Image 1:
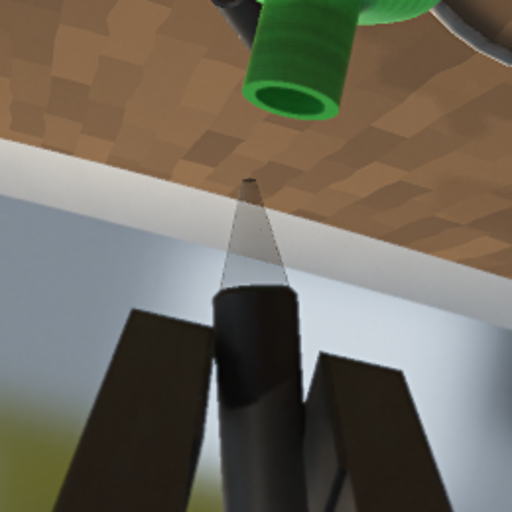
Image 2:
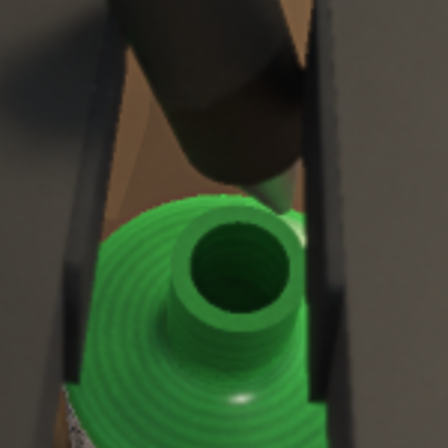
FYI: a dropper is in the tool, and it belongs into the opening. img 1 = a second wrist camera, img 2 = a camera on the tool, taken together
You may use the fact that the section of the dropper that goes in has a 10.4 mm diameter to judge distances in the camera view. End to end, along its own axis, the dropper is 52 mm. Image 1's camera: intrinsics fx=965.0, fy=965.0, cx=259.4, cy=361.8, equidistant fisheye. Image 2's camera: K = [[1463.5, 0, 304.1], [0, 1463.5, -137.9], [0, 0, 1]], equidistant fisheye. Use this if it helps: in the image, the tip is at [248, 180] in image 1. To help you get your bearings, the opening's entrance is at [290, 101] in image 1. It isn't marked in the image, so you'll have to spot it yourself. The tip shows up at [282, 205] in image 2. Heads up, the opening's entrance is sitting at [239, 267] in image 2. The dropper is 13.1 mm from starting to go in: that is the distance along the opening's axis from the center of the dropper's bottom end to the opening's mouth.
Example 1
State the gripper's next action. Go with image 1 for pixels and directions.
Tilt the dropper's rear end 16 degrees left, pivoting on its tip. Move the dropper 3 mm right and 1 mm toward the camera. Then guide it straight in.
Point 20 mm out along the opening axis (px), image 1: [261, 227]
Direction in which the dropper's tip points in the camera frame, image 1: [-0.05, -1.00, 0.05]
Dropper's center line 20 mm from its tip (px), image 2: [241, 109]
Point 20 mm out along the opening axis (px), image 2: [253, 187]
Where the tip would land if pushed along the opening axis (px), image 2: [270, 256]
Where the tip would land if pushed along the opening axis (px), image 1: [267, 99]
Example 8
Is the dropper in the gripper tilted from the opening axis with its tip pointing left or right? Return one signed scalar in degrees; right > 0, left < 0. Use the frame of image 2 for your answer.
+15
